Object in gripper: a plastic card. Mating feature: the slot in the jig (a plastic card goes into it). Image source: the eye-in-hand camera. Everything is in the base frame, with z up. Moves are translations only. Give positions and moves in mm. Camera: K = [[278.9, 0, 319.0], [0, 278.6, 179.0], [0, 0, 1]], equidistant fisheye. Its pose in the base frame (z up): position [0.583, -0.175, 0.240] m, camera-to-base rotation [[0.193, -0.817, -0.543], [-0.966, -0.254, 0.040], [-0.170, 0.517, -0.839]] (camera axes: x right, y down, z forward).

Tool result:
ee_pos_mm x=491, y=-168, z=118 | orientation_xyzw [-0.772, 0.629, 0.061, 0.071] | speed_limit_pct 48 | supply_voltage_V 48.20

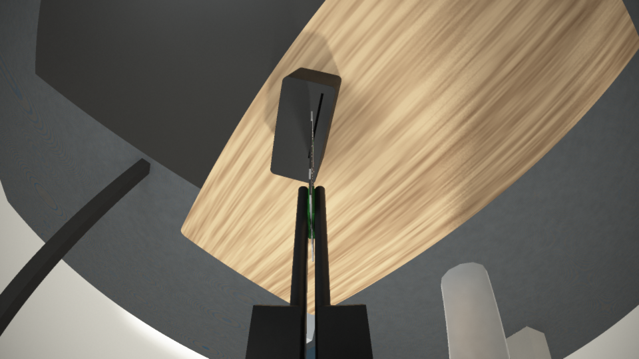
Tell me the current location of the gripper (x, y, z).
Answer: x=491, y=-168, z=118
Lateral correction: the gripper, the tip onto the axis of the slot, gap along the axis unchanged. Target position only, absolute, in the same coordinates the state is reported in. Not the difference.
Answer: x=501, y=-166, z=118
